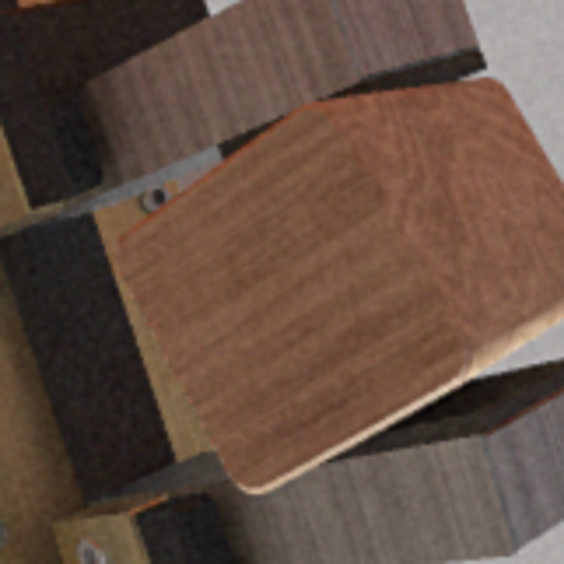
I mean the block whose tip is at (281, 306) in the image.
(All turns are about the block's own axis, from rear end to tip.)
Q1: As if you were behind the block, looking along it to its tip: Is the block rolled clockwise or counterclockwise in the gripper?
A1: Clockwise

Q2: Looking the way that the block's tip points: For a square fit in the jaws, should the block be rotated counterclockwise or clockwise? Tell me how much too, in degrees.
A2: 13 deg counterclockwise

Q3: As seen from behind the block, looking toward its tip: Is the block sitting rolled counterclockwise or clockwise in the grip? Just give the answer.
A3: Clockwise

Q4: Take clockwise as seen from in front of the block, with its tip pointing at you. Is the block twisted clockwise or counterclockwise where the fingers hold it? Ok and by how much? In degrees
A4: 13 deg counterclockwise
